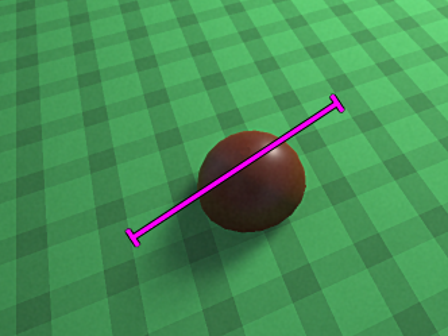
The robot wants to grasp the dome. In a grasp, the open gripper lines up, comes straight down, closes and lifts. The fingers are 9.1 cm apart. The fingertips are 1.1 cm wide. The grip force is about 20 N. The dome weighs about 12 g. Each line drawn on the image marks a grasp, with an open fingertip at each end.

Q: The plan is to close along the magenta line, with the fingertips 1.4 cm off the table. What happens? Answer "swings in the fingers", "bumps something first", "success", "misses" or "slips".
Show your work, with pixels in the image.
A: Open fingertips: (132, 237) and (337, 103)
Way in: clear.
The fingers overlap it by 0.7 cm from their tips.
They meet a corner or a slope.
That's too steep for friction to hold.
Answer: slips
